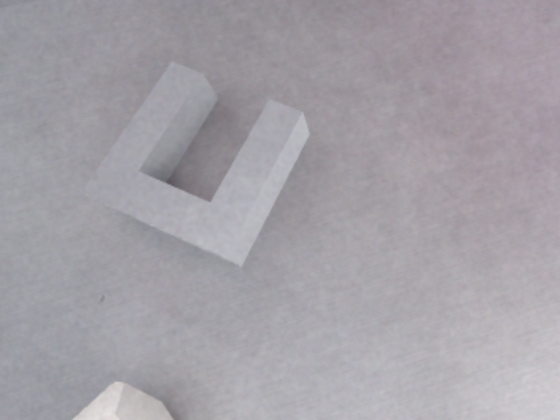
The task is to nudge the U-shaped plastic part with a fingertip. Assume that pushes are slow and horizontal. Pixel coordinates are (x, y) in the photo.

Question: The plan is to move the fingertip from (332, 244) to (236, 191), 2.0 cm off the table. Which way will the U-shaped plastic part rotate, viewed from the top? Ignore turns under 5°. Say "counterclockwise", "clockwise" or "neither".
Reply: neither
